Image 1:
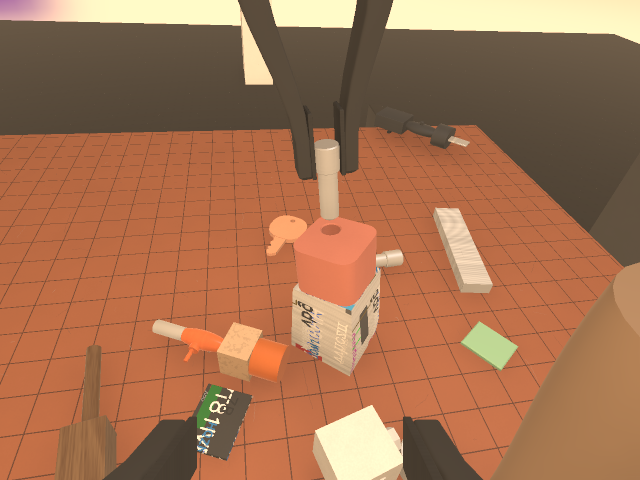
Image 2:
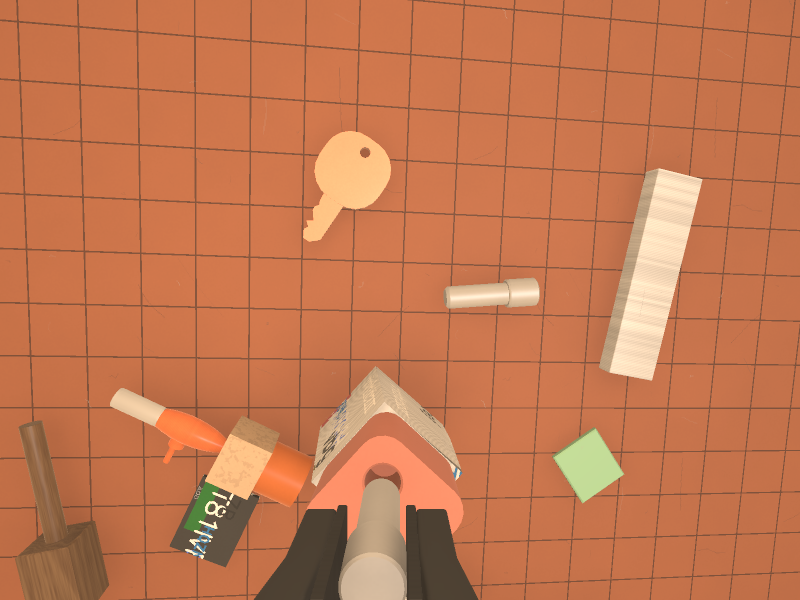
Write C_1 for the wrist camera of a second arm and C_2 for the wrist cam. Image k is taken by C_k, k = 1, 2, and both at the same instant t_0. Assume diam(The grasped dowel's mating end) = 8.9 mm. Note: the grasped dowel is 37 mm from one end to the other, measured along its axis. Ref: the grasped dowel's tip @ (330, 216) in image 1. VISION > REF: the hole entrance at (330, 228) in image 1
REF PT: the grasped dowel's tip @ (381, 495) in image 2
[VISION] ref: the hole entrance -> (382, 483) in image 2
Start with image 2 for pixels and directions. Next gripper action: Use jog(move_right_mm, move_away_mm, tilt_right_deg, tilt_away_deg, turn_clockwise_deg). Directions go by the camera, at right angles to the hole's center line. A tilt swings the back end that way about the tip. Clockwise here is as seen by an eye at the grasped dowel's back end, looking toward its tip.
jog(0.0, 0.0, 0, 0, 0)
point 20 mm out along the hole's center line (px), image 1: (328, 193)
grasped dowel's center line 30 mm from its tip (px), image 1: (326, 158)
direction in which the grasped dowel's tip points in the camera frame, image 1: [0.06, 0.80, 0.59]
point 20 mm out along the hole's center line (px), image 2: (379, 519)
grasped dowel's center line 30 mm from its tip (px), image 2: (374, 564)
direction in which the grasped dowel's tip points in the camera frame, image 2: [0.00, 0.00, 1.00]
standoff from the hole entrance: 7.3 mm
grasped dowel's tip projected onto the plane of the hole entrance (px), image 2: (382, 483)
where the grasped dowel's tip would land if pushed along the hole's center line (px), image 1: (330, 228)
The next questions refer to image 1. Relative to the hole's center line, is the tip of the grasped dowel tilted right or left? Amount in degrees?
0 degrees
